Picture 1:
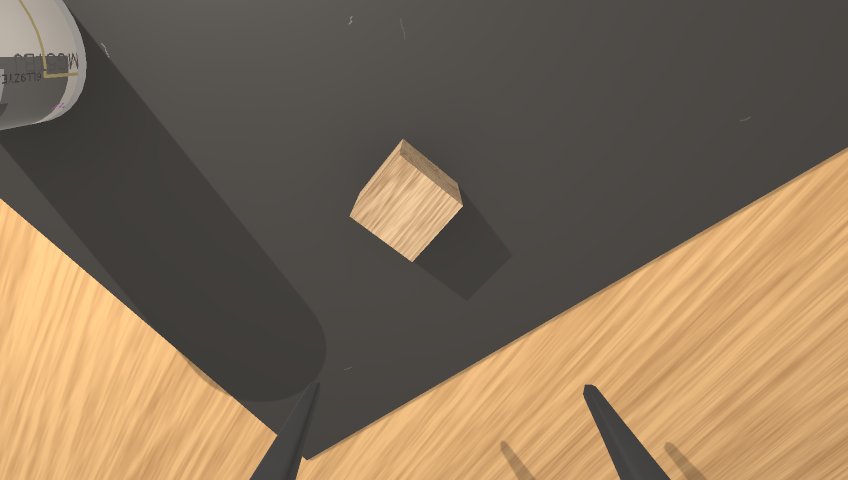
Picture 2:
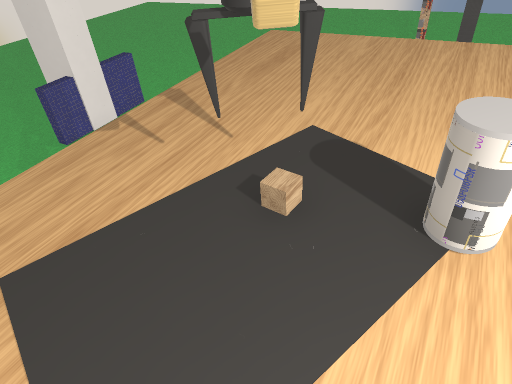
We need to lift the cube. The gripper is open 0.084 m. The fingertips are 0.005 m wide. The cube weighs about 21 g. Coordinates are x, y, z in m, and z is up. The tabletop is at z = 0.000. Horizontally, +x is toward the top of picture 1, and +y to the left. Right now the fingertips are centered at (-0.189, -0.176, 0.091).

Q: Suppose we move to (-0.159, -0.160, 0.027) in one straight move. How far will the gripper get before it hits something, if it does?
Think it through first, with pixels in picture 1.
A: Path of the gripper's tip: (452, 388) to (409, 229)
Height above the table: 0.091 m to 0.027 m
Nothing is in the way.
Answer: All the way
